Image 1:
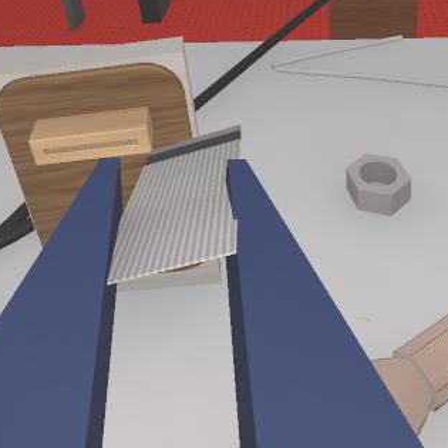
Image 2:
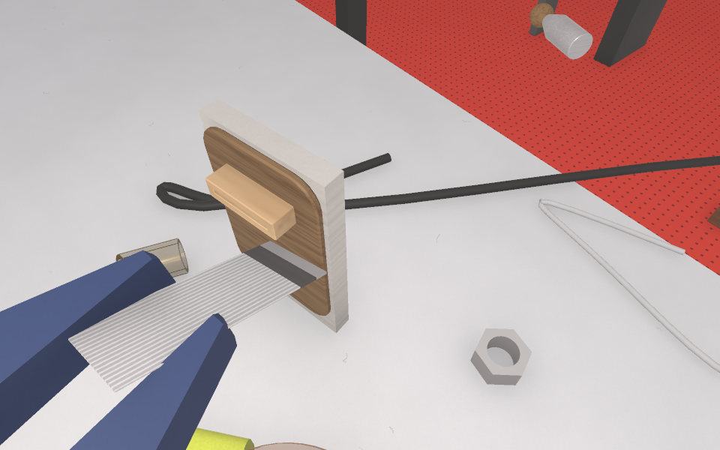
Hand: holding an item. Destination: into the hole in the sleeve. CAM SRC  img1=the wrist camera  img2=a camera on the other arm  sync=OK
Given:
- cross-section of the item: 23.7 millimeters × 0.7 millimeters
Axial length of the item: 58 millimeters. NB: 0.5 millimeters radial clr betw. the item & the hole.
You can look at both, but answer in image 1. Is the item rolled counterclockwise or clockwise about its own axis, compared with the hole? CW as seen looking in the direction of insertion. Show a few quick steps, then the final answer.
Across its tip, its midline runs from x=152, y=151 to x=239, y=126
Matched to the hole, that would run from x=150, y=142 to x=241, y=135
So it's rolled about 12° counterclockwise
=> Counterclockwise
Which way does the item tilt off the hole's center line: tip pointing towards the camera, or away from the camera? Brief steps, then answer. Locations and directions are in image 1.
Tip at x=195, y=138
50 mm back along its center line: x=169, y=242
If it were straight, that would be at x=203, y=321
The difference has a component of 61.8 px towards the camera
At about 4.0 px/mm, that's 61.8 / 4.0 = 15.4 mm
Its back end leans asin(15.4 / 50) = 18° that way, so its tip points away from the camera
=> Away
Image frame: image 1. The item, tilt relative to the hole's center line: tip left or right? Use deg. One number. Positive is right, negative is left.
8
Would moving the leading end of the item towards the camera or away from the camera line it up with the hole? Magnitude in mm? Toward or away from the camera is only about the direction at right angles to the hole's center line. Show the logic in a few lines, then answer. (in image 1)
Image 1: tip at x=195, y=138, hole at x=90, y=147
Image 2: tip at x=297, y=256, hole at x=239, y=209
Let g be the gap along the axis, d the offset away from image 1's camera, and s the offset to the right in image 1
s ≈ 26.6 mm
In image 1 it looks -6.8 mm out along the axis: 0.65 g + 0.75 d - 0.1 s = -6.8
In image 2 it looks -4.1 mm out along the axis: 0.94 g + 0.31 d - 0.15 s = -4.1
Solving: g = 2.4 mm, d = -7.6 mm
=> 7.6 mm away
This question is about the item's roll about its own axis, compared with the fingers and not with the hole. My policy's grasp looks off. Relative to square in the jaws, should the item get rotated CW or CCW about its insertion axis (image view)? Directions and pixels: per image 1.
CW
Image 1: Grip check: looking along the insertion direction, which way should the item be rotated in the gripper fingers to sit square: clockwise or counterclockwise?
Clockwise
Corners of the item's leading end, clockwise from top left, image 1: x=152, y=149, x=239, y=124, x=239, y=127, x=153, y=152
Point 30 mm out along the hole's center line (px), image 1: x=71, y=239
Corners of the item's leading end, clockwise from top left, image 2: x=270, y=241, x=325, y=271, x=325, y=273, x=270, y=243
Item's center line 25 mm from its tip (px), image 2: x=224, y=292
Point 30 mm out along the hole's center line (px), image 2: x=160, y=270
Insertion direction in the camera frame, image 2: [0.63, -0.60, 0.50]
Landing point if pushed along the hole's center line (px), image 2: x=302, y=251
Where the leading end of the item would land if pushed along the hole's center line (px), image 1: x=195, y=133
